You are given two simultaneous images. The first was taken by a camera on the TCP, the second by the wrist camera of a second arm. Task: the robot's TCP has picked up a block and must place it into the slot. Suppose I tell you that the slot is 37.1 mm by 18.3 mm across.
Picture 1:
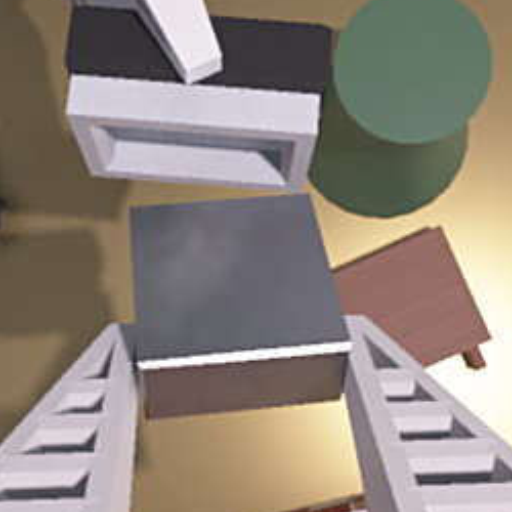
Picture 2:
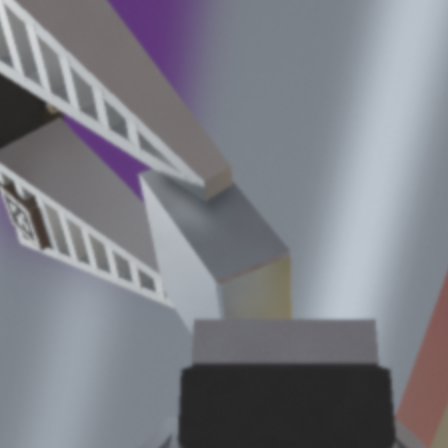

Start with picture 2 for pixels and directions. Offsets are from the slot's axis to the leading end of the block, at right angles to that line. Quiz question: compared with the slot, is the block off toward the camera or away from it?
Away from it
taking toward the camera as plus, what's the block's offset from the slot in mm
-7.0 mm
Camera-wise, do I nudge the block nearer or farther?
nearer
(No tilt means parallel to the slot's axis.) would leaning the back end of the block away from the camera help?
no
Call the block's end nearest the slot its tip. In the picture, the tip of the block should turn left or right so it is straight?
left
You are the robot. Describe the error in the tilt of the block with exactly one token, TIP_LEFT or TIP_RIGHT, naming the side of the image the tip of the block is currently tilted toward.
TIP_RIGHT
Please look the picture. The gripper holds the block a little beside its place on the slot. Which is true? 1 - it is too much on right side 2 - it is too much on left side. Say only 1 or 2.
2
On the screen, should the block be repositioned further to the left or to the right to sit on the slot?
It should be repositioned further to the right.
